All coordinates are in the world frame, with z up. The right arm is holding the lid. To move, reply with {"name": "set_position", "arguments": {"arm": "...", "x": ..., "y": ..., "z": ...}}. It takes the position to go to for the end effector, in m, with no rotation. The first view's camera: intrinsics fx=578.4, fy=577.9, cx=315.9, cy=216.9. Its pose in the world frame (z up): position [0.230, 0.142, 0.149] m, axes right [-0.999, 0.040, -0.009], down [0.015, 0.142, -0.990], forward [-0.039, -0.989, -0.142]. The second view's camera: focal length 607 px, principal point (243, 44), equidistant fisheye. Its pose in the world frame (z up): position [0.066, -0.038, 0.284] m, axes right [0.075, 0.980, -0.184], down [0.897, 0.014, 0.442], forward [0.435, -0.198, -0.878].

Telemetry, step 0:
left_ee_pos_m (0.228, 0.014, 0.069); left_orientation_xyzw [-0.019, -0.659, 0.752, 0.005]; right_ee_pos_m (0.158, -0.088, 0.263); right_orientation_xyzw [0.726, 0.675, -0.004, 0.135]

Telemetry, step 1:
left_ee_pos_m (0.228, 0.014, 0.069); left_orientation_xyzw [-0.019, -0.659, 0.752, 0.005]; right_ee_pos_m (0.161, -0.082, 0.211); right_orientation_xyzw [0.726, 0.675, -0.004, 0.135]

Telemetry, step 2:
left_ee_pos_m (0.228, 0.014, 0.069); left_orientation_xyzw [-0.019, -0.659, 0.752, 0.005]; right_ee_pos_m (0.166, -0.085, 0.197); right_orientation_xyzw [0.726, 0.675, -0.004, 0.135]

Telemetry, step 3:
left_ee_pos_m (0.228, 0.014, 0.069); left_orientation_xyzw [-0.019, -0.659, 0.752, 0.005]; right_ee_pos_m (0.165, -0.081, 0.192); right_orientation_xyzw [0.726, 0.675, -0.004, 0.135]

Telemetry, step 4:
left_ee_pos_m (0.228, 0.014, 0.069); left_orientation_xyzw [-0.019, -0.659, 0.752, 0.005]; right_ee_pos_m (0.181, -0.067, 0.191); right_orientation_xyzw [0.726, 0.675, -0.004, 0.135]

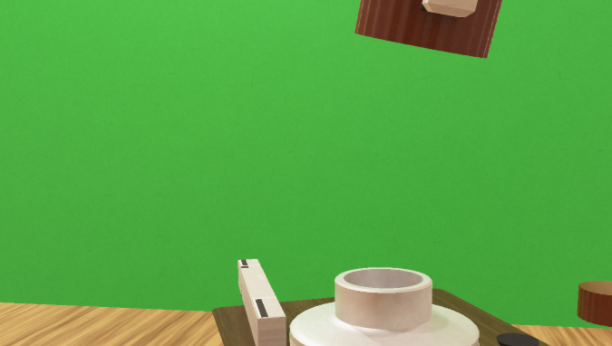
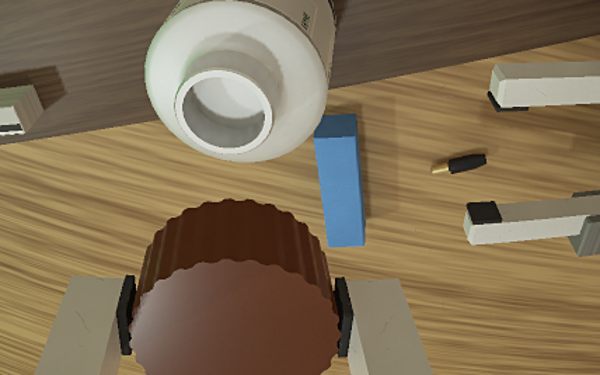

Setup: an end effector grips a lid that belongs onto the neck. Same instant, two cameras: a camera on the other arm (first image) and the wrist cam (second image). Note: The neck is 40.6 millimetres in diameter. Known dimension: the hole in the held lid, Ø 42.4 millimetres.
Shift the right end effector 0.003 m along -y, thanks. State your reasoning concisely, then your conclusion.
Now at (0.181, -0.067, 0.191)
Move by (0.000, -0.003, 0.000)
x: 0.181 + 0.000 = 0.181
y: -0.067 - 0.003 = -0.070
z: 0.191 + 0.000 = 0.191
Final answer: {"name": "set_position", "arguments": {"arm": "right", "x": 0.181, "y": -0.070, "z": 0.191}}

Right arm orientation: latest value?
[0.726, 0.675, -0.004, 0.135]

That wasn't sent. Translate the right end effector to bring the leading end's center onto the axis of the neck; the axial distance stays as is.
{"name": "set_position", "arguments": {"arm": "right", "x": 0.190, "y": -0.091, "z": 0.191}}
